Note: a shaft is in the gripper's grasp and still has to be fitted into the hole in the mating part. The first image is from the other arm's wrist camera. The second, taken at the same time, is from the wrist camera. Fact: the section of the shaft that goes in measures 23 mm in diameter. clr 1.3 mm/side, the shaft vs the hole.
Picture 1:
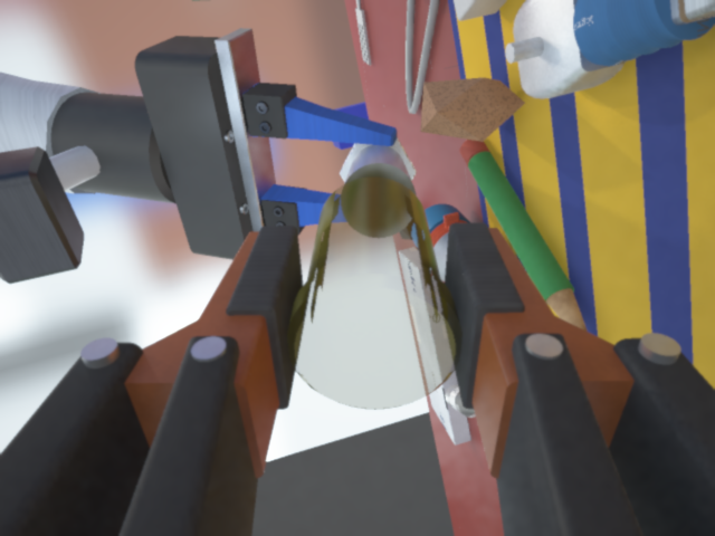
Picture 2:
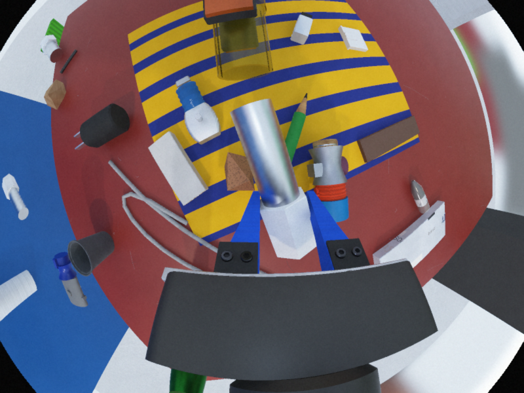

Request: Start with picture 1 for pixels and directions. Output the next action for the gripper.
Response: Swing the shaft's back end 12° nearer to the camera, pivoting on its tip. Move the shaft 2 mm to the left. Then guide it straight in.

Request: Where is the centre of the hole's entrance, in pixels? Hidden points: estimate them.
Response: (372, 228)

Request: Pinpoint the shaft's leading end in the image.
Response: (378, 201)

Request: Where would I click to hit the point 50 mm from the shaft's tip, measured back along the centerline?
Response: (377, 175)

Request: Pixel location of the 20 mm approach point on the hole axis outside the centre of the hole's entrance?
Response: (372, 198)

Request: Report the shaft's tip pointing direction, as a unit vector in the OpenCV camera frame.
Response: [-0.04, 0.34, -0.94]

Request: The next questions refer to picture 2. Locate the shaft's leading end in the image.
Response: (250, 105)

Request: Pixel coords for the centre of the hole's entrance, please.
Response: (245, 73)

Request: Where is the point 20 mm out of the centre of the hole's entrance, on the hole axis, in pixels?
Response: (249, 108)

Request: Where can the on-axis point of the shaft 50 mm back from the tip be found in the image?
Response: (278, 189)

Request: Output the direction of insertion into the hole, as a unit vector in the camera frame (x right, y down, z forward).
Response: [-0.12, -0.92, -0.37]

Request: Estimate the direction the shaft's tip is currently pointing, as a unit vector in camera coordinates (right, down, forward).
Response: [-0.32, -0.88, -0.36]

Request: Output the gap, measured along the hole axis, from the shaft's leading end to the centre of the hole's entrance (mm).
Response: 18 mm

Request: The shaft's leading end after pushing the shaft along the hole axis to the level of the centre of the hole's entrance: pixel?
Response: (246, 73)

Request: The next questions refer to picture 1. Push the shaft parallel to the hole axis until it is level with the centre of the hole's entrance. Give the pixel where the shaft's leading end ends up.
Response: (379, 229)

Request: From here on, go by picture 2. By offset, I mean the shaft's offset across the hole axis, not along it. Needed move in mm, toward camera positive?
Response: 2 mm

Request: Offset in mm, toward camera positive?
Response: -2 mm
